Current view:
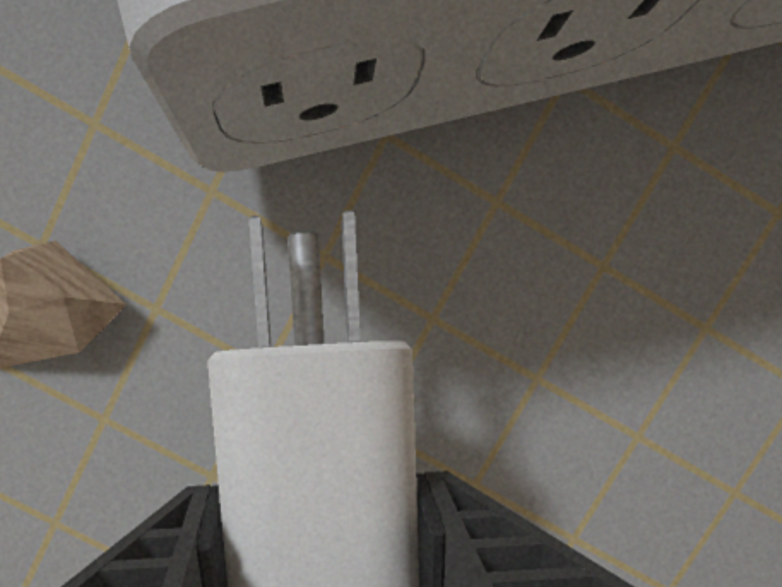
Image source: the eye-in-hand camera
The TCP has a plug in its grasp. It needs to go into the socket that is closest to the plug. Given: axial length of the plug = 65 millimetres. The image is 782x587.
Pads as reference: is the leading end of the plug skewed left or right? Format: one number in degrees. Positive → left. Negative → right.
0
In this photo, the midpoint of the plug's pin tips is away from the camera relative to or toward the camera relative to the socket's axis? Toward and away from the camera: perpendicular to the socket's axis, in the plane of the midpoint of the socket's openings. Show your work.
Leading end at [302, 224], socket at [318, 97]
Gap along the axis ≈ 16.2 mm
Pushed straight in, it lands at [276, 104]
Its miss has a component of 3.6 px toward the camera
Scale that way ≈ 2.57 px/mm
Offset = 3.6 / 2.57 = 1.4 mm
=> Toward
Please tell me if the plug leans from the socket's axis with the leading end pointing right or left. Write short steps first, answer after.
Leading end at [302, 224]
50 mm back along its center line: [322, 558]
If it were straight, that would be at [372, 551]
The difference has a component of 50.1 px left
At about 6.25 px/mm, that's 50.1 / 6.25 = 8.0 mm
Its tail end leans asin(8.0 / 50) = 9° that way, so its leading end points right
=> Right
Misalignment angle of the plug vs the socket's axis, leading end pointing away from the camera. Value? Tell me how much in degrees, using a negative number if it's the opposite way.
1
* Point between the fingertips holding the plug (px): [320, 521]
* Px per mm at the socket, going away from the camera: 2.6
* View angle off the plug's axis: 79 degrees
